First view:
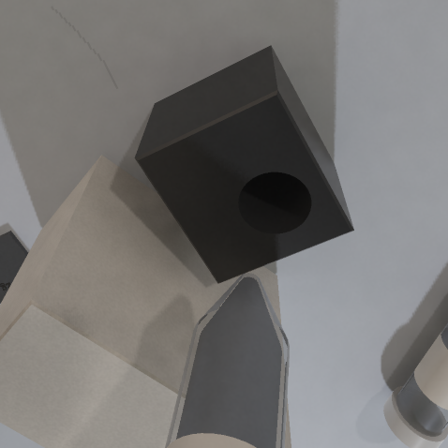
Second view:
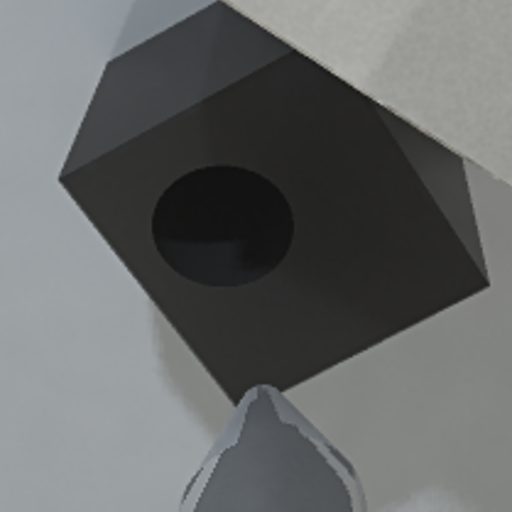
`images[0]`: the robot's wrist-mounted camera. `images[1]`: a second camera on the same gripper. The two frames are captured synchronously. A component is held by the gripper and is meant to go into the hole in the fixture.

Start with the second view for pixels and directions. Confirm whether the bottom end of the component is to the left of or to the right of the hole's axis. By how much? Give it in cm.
0.69 cm right
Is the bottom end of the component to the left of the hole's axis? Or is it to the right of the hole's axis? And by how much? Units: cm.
0.69 cm right
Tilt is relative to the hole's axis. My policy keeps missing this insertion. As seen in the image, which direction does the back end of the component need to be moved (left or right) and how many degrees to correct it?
Left, 6 degrees
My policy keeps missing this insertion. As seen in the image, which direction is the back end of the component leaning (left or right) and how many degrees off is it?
Right, 6 degrees
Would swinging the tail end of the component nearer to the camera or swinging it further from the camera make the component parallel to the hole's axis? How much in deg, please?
4 degrees further
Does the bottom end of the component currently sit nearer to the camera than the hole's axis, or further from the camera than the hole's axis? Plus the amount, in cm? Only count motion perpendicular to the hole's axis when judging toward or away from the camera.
0.05 cm further
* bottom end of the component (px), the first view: x=249, y=281
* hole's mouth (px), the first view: x=274, y=203
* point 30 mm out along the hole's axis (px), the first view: x=282, y=284
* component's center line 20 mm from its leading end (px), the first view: x=237, y=363
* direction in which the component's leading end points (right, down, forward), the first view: [0.19, -0.43, 0.88]
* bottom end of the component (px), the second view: x=262, y=402
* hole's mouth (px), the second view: x=223, y=227
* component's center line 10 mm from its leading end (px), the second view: x=268, y=469
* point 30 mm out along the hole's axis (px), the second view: x=198, y=386
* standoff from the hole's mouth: 3.12 cm
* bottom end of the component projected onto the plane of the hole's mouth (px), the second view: x=274, y=234
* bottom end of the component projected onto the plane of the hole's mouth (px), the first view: x=248, y=197
